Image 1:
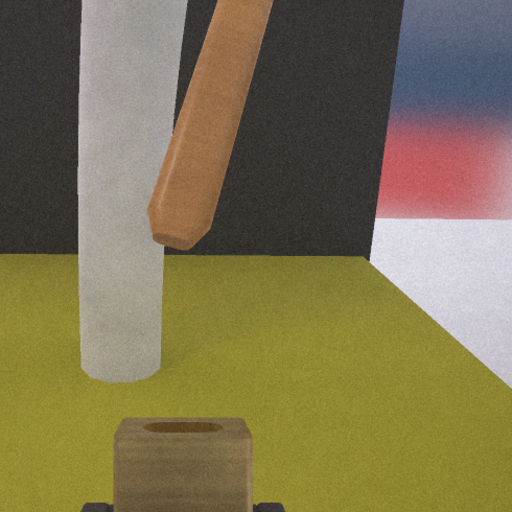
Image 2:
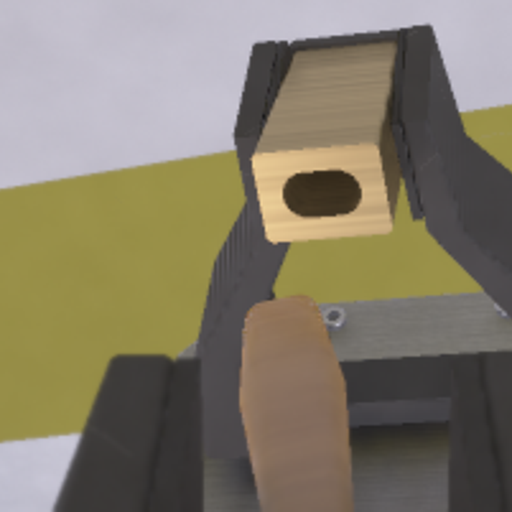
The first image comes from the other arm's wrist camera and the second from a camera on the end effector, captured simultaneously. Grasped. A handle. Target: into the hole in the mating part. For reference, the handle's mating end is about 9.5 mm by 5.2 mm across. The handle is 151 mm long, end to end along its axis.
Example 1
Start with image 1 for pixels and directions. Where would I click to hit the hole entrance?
(183, 427)
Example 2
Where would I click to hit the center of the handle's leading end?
(171, 241)
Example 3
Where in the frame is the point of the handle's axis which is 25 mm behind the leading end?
(211, 111)
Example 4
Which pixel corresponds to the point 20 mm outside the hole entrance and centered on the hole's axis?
(183, 287)
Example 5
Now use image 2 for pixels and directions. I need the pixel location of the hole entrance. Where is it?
(321, 193)
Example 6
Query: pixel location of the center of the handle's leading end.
(282, 316)
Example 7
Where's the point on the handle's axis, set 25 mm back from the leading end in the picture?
(285, 344)
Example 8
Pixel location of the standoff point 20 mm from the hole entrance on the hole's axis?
(299, 271)
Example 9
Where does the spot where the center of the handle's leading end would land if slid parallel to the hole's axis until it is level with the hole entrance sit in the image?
(313, 209)
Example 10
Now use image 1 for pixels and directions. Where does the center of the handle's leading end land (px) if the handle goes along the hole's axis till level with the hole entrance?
(171, 430)
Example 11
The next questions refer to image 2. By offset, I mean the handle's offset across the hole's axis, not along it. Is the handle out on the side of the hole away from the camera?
Yes
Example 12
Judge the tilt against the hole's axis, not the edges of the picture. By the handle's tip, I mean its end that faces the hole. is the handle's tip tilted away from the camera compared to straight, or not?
yes
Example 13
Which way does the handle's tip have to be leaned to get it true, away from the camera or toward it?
Toward
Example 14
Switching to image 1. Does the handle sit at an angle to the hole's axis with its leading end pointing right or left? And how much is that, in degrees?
15° left
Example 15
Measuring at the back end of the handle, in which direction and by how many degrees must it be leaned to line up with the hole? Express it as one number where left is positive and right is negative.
+15°
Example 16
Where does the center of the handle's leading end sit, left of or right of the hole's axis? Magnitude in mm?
2 mm left
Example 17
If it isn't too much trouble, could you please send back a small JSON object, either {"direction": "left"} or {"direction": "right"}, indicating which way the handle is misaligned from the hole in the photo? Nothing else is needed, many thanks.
{"direction": "left"}
